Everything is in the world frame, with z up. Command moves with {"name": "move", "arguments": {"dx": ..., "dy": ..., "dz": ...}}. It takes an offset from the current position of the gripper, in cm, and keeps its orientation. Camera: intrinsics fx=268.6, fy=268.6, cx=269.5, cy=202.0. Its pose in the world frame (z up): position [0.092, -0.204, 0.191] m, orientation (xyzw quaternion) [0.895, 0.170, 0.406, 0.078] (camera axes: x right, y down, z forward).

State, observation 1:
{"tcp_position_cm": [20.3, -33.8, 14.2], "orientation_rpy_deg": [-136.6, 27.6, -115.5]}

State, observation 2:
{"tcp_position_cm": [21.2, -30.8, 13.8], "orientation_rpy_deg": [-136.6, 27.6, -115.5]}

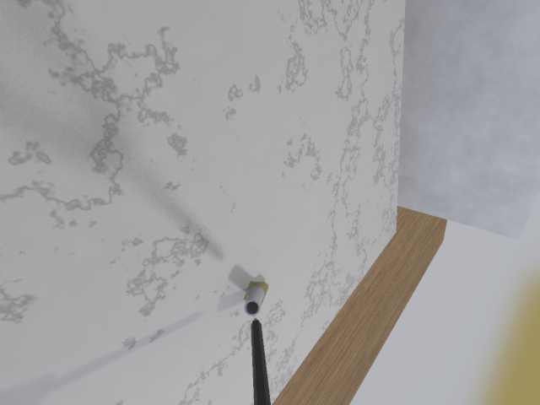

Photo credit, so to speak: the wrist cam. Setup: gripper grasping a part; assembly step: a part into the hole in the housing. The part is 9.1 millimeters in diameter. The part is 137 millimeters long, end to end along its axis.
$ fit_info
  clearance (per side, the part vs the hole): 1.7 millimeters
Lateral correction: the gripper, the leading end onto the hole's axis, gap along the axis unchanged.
{"name": "move", "arguments": {"dx": -0.3, "dy": -0.1, "dz": -0.4}}
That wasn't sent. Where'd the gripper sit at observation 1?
[20.3, -33.8, 14.2]
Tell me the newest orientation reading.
[-136.6, 27.6, -115.5]
